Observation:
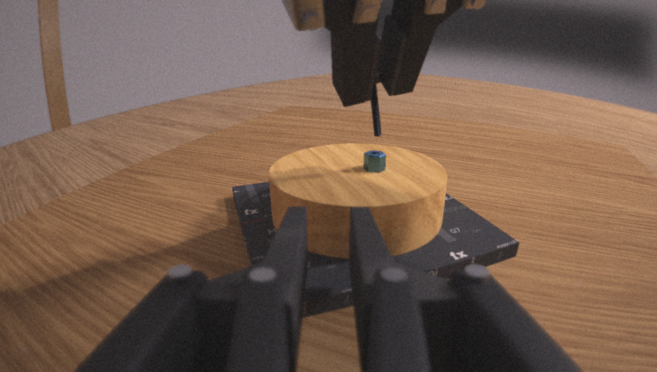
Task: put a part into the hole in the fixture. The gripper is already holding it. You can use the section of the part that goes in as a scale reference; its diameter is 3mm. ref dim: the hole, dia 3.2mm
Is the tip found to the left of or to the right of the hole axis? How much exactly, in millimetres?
1.0 mm right

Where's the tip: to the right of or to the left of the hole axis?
right

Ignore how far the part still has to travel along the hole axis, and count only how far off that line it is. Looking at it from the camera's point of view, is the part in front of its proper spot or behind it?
front

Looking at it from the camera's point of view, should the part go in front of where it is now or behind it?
behind

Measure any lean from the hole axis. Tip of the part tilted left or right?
Right

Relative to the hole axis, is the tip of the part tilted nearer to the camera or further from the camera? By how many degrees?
9° further

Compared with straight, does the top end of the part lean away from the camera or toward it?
toward

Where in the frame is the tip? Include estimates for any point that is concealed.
(377, 135)

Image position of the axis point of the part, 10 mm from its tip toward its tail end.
(375, 110)

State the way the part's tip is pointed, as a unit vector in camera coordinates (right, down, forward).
[0.15, 0.85, 0.51]

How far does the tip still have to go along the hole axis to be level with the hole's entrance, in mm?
7.8 mm

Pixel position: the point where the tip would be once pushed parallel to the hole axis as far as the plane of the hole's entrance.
(377, 154)

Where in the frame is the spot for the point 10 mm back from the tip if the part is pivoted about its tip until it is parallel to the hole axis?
(378, 109)
